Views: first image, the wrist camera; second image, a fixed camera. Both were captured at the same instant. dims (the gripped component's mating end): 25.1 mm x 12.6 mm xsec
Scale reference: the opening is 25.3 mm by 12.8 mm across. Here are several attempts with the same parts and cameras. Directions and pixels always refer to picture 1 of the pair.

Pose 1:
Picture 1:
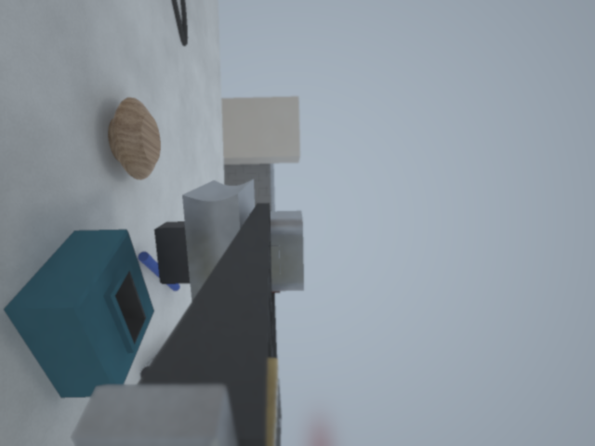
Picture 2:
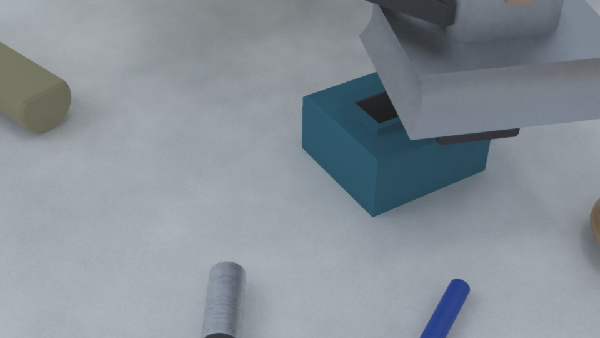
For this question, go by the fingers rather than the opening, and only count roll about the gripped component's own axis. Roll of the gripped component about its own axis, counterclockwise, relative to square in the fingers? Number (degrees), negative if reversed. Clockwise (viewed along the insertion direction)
-20.4

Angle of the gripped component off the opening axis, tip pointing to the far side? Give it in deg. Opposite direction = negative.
0.0

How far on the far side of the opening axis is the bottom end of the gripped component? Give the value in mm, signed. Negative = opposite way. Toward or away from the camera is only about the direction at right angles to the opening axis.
+17

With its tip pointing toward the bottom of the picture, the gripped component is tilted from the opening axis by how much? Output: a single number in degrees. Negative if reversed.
0.0
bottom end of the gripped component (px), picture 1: (161, 252)
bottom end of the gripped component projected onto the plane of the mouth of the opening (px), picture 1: (152, 252)
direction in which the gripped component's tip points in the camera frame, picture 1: [-1.00, 0.02, 0.00]

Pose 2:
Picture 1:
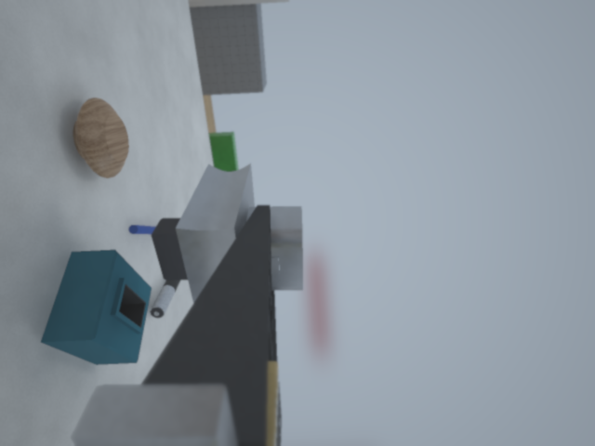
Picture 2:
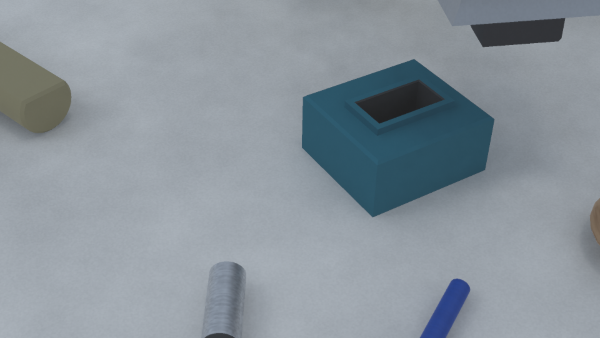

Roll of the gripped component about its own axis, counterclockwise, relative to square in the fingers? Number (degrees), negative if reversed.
0.0

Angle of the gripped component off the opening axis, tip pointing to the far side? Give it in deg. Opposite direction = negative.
+0.3

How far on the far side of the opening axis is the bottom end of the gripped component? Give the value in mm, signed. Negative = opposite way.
-22

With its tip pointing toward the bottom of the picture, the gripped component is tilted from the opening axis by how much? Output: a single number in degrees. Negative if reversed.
-2.0
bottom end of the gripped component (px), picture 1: (161, 249)
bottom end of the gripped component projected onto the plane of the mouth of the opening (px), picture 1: (111, 251)
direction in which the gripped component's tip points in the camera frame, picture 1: [-1.00, 0.01, 0.02]

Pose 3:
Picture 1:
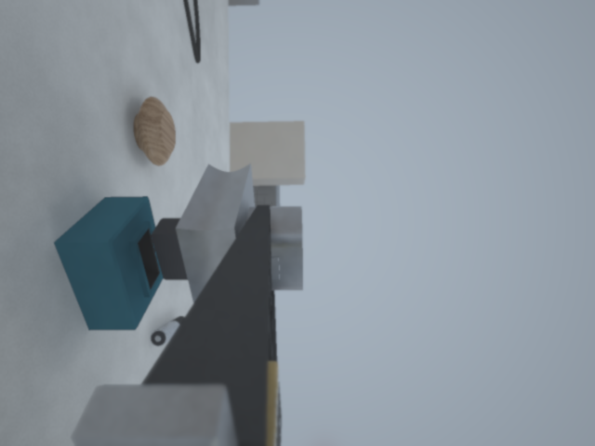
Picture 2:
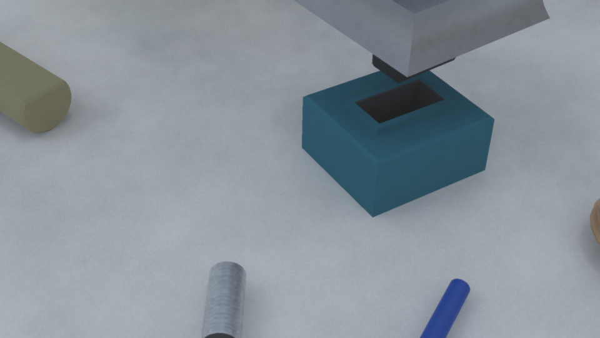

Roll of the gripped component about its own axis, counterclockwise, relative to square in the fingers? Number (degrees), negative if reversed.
0.0

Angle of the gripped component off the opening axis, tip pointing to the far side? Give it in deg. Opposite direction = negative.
0.0

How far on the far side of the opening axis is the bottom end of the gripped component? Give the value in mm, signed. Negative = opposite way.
-9

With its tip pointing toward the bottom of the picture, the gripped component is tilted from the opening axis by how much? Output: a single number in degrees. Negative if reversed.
0.0
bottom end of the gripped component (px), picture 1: (161, 249)
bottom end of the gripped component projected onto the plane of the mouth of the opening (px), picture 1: (141, 249)
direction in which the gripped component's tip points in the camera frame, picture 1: [-1.00, 0.01, 0.02]

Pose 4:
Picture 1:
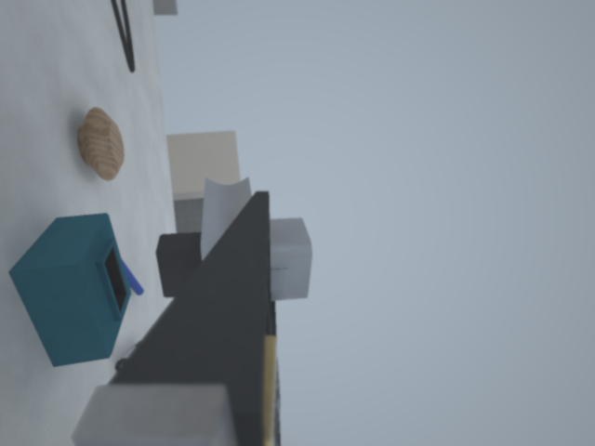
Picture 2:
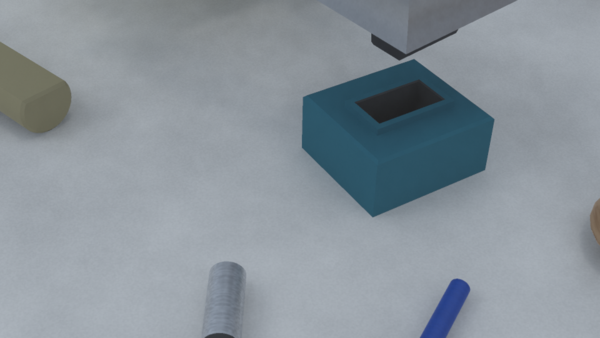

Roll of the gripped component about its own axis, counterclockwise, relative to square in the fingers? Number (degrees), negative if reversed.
0.0

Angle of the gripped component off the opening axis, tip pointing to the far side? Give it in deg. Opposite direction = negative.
-1.3

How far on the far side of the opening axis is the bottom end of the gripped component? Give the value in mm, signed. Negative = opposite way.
-5

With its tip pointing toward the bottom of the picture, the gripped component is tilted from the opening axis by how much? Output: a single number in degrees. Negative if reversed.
-3.5
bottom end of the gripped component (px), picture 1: (161, 266)
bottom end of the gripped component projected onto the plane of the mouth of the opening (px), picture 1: (112, 272)
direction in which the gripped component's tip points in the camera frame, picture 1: [-0.98, 0.04, -0.18]

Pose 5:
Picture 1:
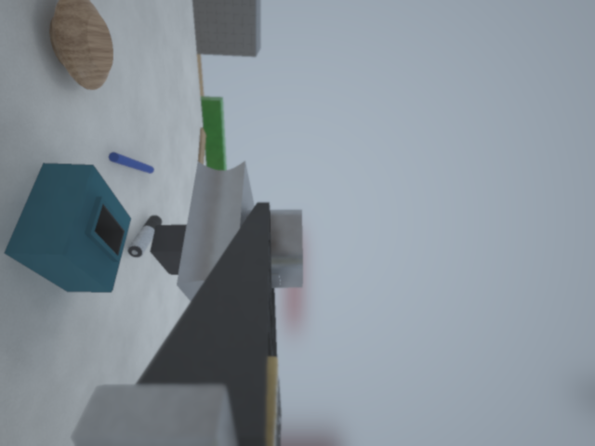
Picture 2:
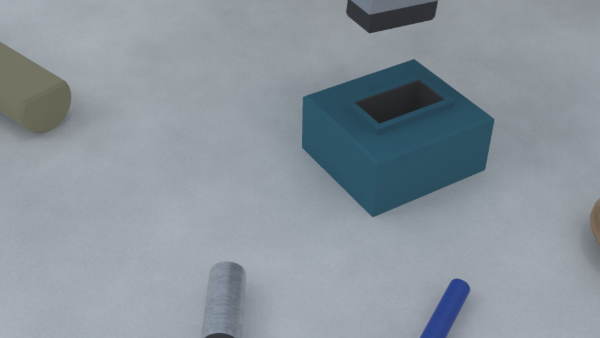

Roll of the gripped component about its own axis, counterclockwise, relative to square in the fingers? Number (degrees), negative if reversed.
+26.7

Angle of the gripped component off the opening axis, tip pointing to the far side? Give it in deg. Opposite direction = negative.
+3.6

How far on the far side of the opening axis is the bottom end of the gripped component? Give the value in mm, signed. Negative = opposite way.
-5

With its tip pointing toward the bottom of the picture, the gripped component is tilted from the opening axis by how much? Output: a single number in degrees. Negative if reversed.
+2.1
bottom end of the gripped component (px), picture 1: (162, 251)
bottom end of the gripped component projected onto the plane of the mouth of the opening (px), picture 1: (104, 249)
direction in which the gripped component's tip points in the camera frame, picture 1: [-1.00, 0.01, 0.02]
